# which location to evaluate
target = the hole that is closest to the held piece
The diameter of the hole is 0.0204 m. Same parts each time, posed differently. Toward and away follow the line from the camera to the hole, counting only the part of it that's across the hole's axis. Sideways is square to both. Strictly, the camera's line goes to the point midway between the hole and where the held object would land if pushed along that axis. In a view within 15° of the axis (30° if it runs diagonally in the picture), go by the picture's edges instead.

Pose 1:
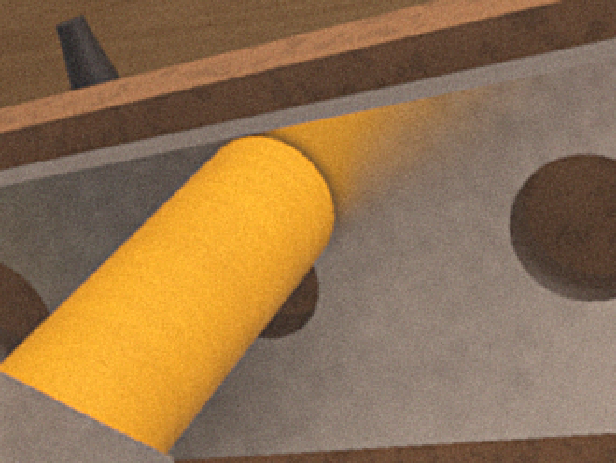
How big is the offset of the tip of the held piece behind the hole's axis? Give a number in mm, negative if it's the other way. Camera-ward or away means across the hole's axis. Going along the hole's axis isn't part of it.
-11.4
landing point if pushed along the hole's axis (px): (269, 203)
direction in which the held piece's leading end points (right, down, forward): [0.37, -0.63, 0.68]

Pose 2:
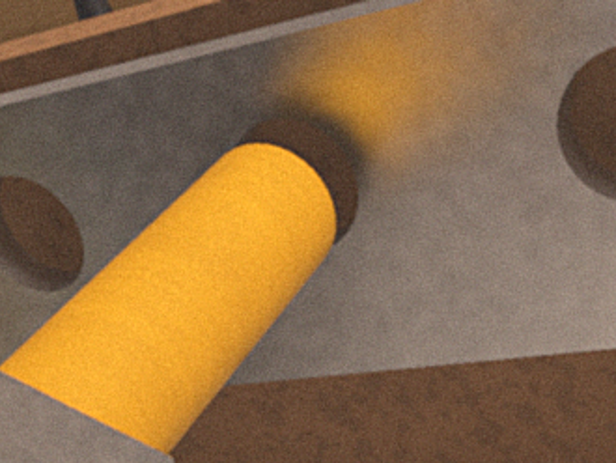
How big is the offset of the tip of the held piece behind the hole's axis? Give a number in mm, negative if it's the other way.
0.0
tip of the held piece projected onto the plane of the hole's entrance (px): (292, 188)
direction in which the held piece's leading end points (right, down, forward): [0.37, -0.62, 0.69]

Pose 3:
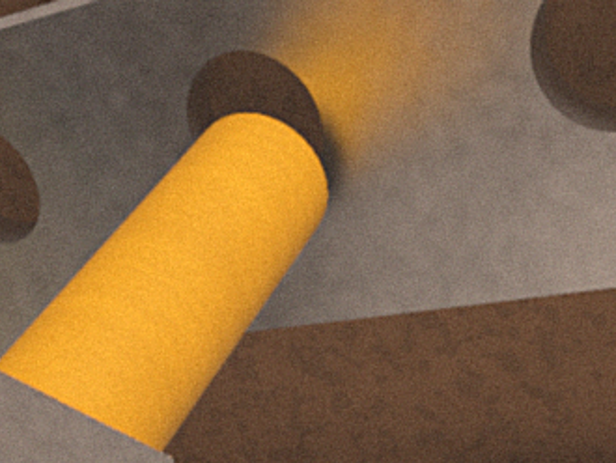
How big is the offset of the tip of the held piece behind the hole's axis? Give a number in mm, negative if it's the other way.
3.2
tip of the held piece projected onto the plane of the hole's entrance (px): (270, 170)
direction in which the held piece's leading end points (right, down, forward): [0.35, -0.67, 0.65]

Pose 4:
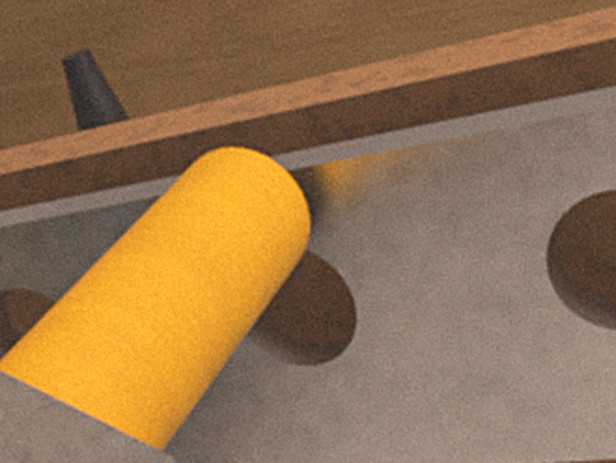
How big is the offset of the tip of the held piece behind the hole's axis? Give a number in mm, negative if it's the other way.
-9.6
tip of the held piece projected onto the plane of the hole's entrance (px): (256, 202)
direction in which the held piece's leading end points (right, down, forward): [0.31, -0.62, 0.72]

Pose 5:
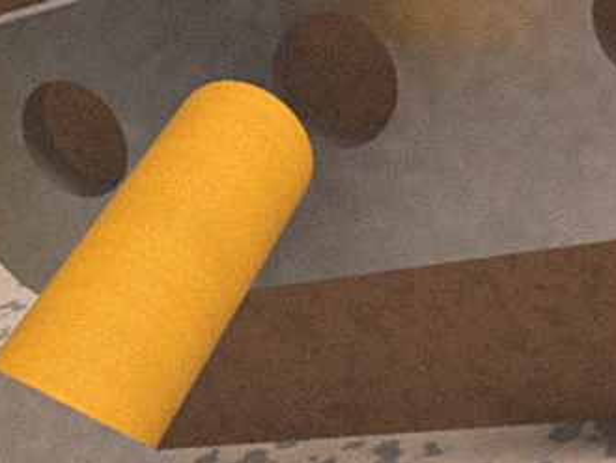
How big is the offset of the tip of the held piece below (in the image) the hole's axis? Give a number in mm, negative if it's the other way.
-0.3
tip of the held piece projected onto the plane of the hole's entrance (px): (318, 78)
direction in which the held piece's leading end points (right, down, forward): [0.32, -0.73, 0.60]

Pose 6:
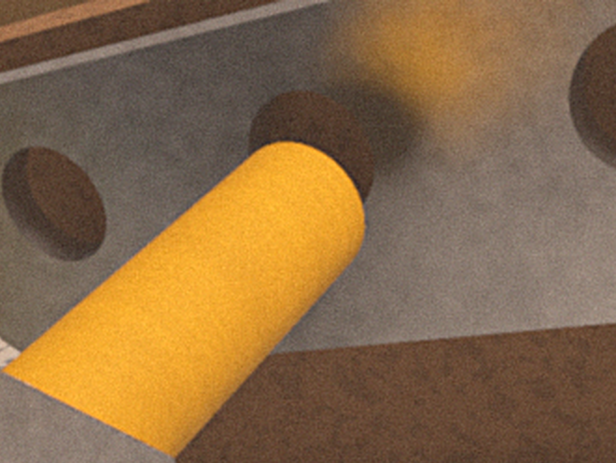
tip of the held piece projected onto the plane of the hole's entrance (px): (340, 169)
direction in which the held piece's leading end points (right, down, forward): [0.43, -0.61, 0.66]

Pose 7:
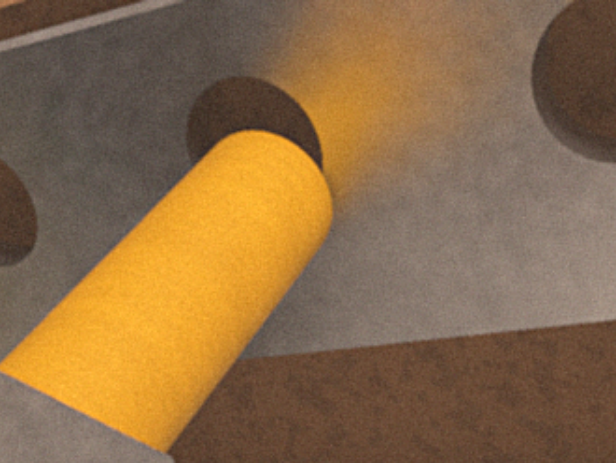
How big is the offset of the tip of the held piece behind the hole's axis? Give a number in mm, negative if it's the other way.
3.7
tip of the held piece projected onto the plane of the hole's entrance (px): (266, 199)
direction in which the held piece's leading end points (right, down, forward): [0.36, -0.64, 0.67]

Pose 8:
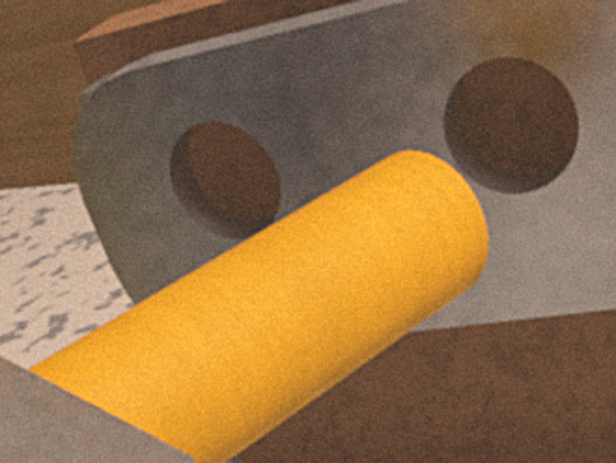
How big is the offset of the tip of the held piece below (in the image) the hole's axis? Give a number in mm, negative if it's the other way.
1.1
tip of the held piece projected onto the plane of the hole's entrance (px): (491, 132)
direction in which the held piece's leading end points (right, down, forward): [0.66, -0.54, 0.52]
